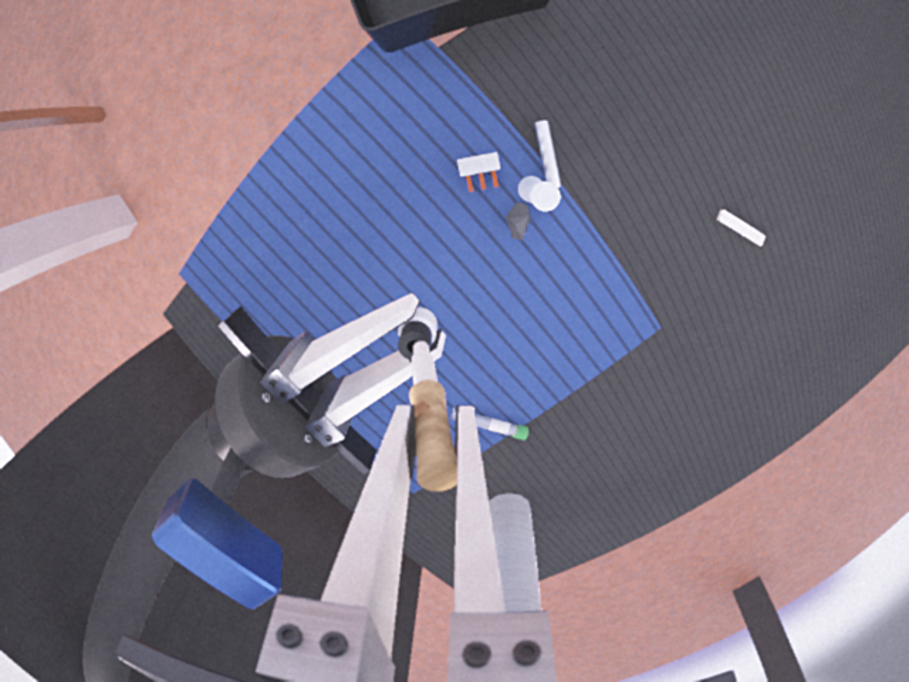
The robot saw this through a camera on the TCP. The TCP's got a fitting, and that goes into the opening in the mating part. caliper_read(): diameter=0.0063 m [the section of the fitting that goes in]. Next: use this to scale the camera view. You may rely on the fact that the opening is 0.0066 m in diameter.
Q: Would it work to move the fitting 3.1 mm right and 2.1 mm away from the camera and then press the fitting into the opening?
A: Not yet. That move goes the wrong way. Swing the fitting's tail end 9 degrees left and 2 degrees away from the camera, pivoting on its tip. Move the fitting 3.1 mm left and 2.1 mm away from the camera. Then guide it straight in.
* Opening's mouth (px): [413, 346]
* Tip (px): [420, 347]
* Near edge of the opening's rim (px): [415, 340]
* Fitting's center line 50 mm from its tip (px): [431, 420]
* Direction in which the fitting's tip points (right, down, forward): [-0.14, -0.47, 0.87]
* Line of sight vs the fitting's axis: 29 degrees
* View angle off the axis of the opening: 31 degrees
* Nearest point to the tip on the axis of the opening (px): [413, 350]
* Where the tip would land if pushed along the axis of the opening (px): [421, 344]
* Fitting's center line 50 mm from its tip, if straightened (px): [407, 422]
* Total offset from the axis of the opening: 3.7 mm
